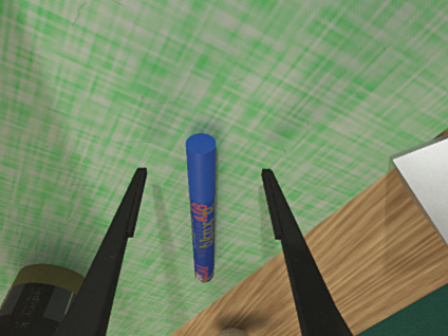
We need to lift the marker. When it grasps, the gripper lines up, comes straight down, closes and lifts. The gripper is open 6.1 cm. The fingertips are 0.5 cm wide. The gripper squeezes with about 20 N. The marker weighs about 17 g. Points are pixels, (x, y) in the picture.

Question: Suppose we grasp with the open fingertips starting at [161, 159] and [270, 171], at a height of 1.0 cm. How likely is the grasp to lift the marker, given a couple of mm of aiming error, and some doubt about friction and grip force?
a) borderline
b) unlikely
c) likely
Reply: a
